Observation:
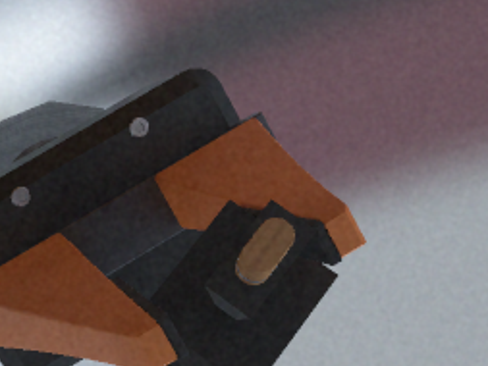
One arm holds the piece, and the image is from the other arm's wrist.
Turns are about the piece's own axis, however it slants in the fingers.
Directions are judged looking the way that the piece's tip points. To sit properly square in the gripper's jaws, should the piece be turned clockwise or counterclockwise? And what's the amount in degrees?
Counterclockwise, 21°
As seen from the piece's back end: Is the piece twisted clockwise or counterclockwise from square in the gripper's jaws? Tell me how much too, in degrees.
Clockwise, 21°
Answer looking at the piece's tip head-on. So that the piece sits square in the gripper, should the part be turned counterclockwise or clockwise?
Clockwise
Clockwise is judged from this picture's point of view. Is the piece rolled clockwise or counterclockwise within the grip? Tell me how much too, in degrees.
Counterclockwise, 21°
